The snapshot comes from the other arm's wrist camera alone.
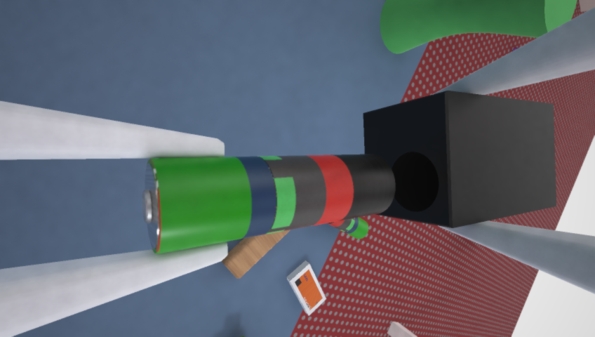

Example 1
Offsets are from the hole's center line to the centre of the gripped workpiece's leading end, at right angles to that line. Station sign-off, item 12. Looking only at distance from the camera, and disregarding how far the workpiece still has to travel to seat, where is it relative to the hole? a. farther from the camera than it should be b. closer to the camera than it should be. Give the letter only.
a

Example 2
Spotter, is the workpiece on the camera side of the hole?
No

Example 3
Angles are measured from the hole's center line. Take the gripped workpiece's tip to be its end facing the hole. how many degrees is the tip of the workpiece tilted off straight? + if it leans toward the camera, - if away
-6°

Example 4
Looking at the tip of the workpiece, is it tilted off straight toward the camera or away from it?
Away
